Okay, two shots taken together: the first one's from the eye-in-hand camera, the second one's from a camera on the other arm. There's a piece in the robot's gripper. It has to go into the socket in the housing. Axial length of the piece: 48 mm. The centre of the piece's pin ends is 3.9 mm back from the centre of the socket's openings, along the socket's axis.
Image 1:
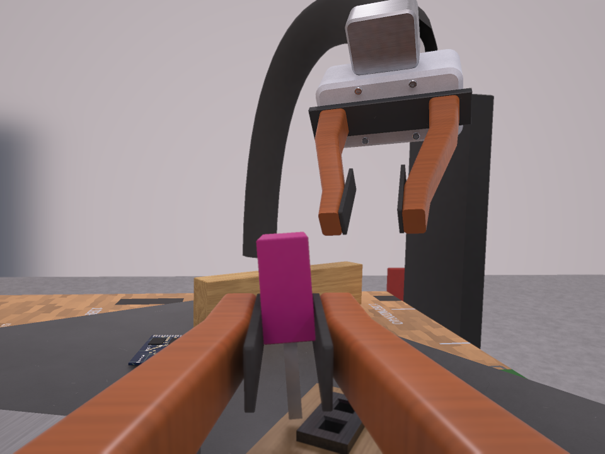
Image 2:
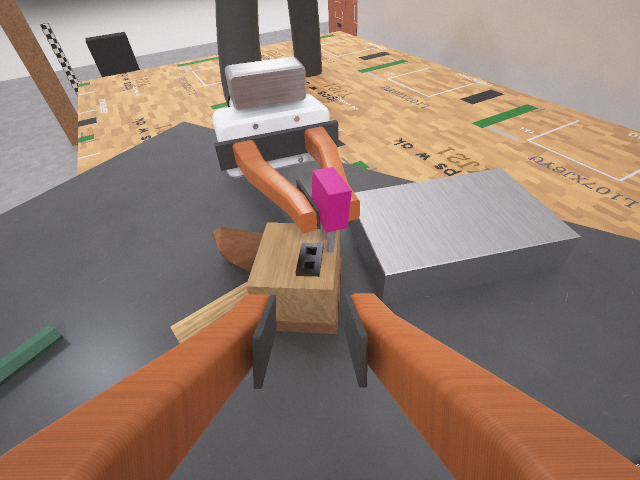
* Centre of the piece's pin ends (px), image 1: (295, 405)
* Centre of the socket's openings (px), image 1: (338, 414)
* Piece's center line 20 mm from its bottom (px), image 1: (290, 335)
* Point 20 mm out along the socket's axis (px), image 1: (340, 347)
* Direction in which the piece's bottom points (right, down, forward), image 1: [0.07, 1.00, 0.03]
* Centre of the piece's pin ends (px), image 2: (326, 244)
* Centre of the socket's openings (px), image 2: (309, 257)
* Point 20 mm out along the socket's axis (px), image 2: (307, 233)
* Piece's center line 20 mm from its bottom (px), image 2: (328, 220)
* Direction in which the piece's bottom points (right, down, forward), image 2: [-0.04, 0.73, 0.68]
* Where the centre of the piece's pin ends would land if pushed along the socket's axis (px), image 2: (326, 248)
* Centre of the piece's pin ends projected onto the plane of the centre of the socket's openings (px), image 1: (294, 419)
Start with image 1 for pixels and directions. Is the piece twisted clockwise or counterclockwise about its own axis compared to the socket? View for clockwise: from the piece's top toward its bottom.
Counterclockwise
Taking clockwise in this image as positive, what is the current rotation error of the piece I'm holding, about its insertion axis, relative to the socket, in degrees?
-26°
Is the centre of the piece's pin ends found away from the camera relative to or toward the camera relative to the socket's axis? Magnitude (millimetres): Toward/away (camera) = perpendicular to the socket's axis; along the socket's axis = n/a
4 mm toward
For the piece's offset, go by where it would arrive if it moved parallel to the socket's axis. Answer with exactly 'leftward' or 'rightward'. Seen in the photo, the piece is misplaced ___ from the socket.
leftward
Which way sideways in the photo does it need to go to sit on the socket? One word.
right
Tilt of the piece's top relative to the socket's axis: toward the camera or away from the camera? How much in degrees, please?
1 degree away
